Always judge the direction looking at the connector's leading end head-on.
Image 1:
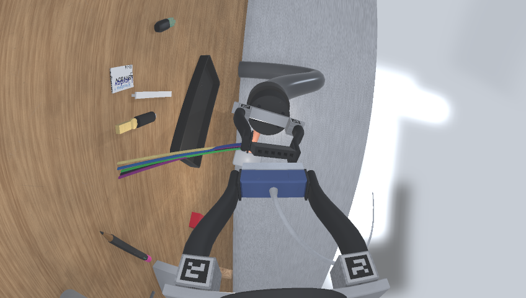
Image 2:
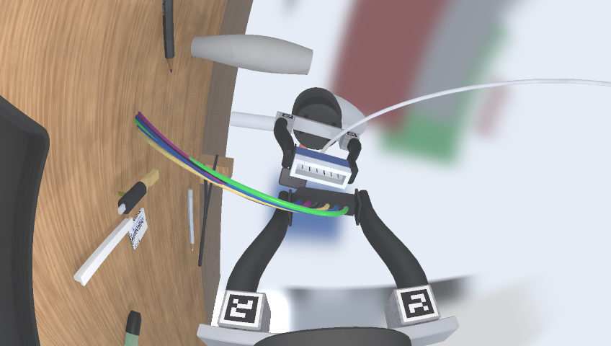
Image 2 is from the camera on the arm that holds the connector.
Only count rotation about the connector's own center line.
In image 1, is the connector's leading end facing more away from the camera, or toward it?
Toward

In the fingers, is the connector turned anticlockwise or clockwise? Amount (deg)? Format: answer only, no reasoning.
Anticlockwise, 6.5°

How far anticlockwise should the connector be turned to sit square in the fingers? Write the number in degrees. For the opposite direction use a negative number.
-6.5
